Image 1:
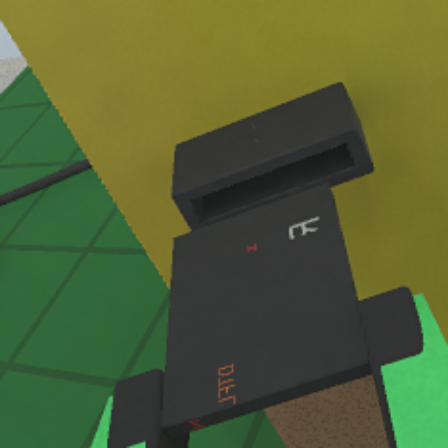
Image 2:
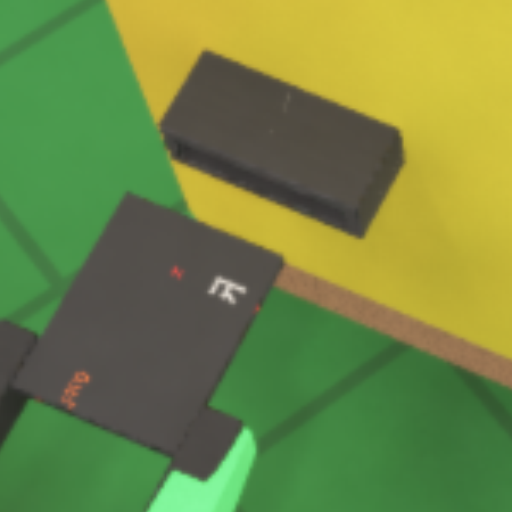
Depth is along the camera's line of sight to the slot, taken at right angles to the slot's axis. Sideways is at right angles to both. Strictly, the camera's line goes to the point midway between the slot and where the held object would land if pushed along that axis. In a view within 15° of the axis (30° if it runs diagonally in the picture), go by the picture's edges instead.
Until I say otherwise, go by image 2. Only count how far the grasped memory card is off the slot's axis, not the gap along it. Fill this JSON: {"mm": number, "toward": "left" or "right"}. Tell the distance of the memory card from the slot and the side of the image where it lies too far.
{"mm": 3.4, "toward": "left"}

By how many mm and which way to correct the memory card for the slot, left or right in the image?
3.4 mm right

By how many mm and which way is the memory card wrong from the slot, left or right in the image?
3.4 mm left

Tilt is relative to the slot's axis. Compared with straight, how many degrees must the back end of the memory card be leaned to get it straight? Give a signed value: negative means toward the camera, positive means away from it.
+2°

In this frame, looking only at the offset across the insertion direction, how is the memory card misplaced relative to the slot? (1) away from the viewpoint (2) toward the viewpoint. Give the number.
2

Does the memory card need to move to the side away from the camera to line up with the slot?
Yes
